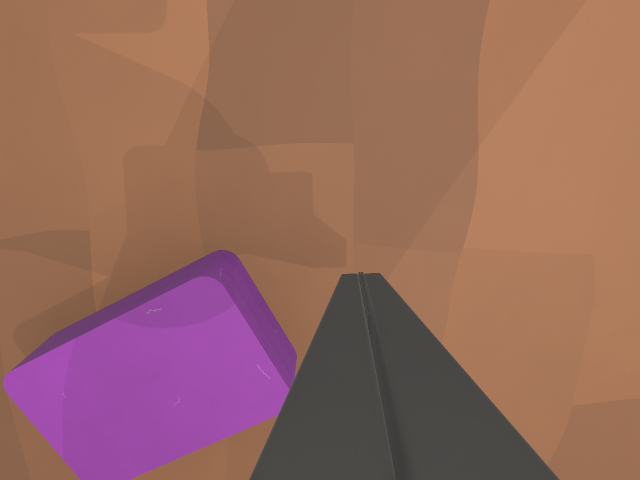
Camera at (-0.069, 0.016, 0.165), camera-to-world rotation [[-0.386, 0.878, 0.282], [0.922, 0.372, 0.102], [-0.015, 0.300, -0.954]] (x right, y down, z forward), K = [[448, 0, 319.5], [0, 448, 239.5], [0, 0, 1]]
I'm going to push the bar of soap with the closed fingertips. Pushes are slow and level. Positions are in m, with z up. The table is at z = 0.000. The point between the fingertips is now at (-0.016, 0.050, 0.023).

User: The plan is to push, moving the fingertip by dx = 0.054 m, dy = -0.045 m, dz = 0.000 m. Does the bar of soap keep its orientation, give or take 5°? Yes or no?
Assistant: Yes

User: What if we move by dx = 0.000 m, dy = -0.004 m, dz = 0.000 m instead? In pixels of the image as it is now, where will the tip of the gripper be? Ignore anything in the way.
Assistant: (350, 283)
